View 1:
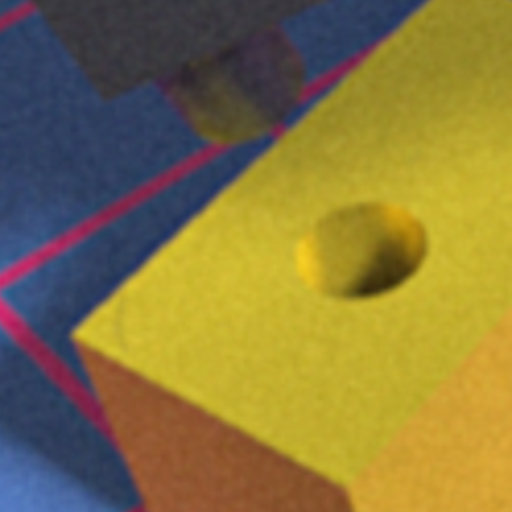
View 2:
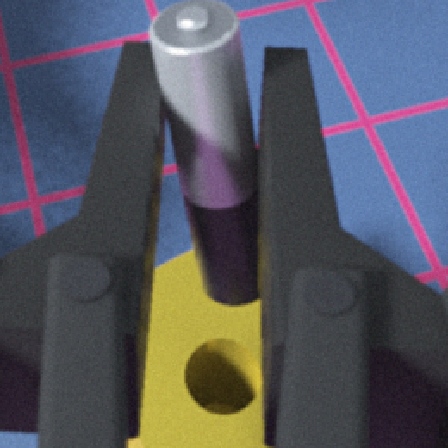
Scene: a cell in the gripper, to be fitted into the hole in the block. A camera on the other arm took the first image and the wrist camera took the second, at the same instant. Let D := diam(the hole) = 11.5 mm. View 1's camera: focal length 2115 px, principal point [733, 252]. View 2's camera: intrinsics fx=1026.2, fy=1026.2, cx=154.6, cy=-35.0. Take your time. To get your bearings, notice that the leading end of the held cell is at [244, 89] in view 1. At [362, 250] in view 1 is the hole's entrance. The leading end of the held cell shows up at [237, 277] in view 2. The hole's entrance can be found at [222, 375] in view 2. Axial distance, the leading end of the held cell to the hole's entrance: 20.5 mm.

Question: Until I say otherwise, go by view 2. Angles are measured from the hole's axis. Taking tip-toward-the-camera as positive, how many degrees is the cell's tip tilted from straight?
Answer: 13 degrees

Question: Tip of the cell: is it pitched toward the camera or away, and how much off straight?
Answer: Toward, 13°

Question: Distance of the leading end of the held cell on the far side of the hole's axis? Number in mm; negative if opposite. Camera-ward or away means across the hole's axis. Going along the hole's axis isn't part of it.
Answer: 5.7

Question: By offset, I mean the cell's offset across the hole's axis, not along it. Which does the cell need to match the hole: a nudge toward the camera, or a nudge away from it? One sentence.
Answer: It needs a nudge toward the camera.

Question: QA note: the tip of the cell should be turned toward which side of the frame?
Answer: Left

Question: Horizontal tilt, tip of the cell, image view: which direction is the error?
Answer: Right

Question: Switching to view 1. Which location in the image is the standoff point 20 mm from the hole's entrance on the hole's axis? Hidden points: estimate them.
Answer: [319, 83]

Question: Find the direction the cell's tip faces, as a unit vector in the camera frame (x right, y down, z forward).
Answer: [0.18, 0.46, 0.87]

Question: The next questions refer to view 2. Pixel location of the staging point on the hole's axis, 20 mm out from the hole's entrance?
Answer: [225, 317]

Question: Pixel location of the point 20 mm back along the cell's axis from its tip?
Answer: [219, 172]

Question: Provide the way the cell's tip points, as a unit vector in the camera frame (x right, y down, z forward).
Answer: [0.16, 0.83, 0.53]

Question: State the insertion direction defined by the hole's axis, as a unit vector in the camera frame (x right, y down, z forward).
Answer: [0.03, 0.69, 0.73]

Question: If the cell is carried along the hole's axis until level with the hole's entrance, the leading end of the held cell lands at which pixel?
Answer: [233, 339]

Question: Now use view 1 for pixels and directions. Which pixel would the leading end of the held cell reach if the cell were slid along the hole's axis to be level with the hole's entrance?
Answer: [295, 260]

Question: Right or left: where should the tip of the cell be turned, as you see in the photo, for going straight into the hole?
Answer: left

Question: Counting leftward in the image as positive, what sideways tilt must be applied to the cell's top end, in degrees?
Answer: -12°
